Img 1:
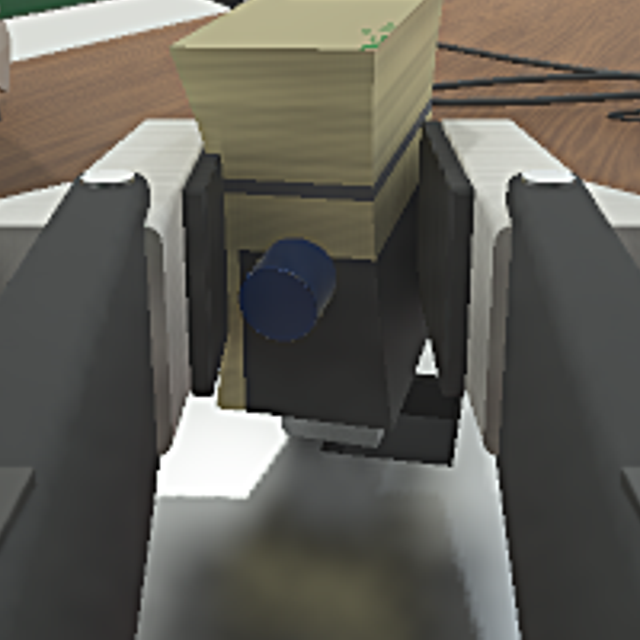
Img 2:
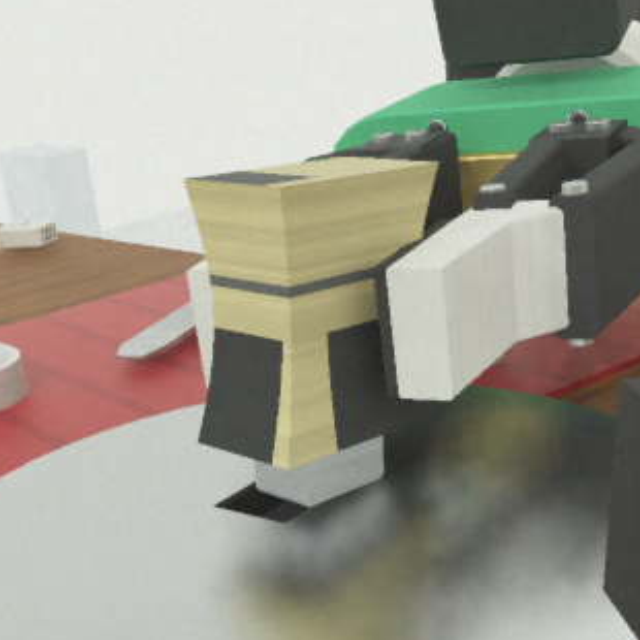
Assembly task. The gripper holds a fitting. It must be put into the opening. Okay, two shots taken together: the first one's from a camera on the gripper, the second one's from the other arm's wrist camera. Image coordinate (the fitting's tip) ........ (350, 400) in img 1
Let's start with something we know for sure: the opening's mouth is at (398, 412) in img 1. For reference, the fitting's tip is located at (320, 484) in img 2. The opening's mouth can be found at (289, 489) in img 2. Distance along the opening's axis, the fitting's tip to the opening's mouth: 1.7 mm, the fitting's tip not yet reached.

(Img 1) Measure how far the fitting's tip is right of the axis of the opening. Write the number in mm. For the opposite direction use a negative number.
-7
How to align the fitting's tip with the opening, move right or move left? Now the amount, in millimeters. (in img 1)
Right, 7 mm
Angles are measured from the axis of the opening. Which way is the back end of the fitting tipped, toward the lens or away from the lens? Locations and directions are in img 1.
Toward the lens
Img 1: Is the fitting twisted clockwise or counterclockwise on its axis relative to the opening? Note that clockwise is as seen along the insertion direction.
Clockwise
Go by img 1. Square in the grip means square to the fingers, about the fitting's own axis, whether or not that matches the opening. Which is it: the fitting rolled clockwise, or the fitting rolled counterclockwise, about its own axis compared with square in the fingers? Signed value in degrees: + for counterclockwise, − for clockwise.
-17
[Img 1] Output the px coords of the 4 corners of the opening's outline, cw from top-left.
(358, 370), (460, 380), (446, 462), (327, 448)
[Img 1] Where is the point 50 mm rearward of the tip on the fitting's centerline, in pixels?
(327, 51)
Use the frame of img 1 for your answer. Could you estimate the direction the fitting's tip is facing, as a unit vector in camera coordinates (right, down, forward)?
[0.06, 0.92, 0.39]
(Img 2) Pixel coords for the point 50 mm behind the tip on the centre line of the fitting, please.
(314, 203)
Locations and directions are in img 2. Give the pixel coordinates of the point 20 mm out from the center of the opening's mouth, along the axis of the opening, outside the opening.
(275, 386)
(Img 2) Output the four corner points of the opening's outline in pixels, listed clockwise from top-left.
(218, 505), (294, 460), (358, 473), (284, 520)
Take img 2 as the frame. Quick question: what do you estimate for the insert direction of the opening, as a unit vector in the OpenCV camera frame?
[0.13, 0.91, 0.39]
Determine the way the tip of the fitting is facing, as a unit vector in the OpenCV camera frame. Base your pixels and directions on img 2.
[0.03, 0.94, 0.34]
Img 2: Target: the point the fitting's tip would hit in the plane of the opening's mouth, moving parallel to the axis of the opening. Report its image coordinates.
(321, 492)
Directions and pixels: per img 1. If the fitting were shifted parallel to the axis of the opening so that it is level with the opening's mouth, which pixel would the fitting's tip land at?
(350, 411)
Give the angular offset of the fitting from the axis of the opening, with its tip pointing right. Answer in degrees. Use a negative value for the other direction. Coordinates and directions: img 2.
-6
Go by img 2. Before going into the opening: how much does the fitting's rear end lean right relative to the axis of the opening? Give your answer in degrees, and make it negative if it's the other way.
6
